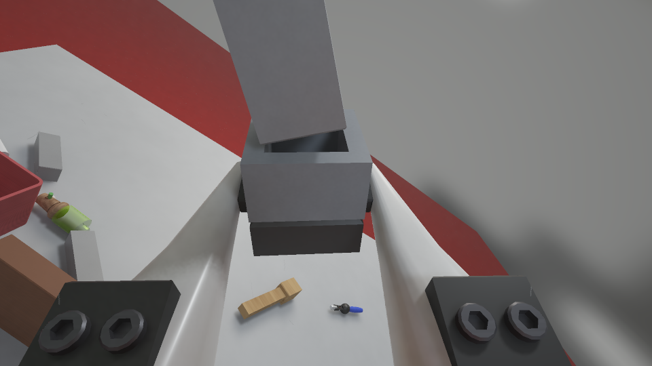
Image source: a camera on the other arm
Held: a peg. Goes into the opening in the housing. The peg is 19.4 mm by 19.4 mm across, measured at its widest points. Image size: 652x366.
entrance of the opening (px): [305, 132]
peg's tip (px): [305, 123]
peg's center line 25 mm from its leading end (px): [278, 9]
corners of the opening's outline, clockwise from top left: [269, 115], [339, 115], [349, 151], [263, 152]
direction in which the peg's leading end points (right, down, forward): [0.20, 0.85, 0.49]
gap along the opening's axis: 3.4 mm
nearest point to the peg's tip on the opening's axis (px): [305, 120]
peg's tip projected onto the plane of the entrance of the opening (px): [305, 135]
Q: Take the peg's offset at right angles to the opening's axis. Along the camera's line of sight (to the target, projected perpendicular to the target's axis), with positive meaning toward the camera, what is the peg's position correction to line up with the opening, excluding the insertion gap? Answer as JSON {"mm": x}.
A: {"mm": -1.7}
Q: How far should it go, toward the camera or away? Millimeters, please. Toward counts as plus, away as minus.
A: -1.7 mm
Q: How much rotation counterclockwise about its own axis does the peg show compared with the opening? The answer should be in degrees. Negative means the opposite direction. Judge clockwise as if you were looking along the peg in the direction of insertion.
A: -4.0
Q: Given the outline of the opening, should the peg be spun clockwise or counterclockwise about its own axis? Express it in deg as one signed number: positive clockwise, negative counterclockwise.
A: -4.0
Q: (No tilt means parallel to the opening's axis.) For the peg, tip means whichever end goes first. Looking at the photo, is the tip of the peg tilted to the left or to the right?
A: To the right.
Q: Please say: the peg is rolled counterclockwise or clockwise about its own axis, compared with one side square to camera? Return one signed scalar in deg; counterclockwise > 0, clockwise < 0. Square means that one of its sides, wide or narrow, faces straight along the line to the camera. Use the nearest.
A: -7.6
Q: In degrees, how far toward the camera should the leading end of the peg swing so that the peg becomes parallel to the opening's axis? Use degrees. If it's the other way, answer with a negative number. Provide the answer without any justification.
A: -7.6
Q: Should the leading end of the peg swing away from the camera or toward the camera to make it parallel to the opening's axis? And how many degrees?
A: away, 7.6°
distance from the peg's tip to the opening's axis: 1.7 mm
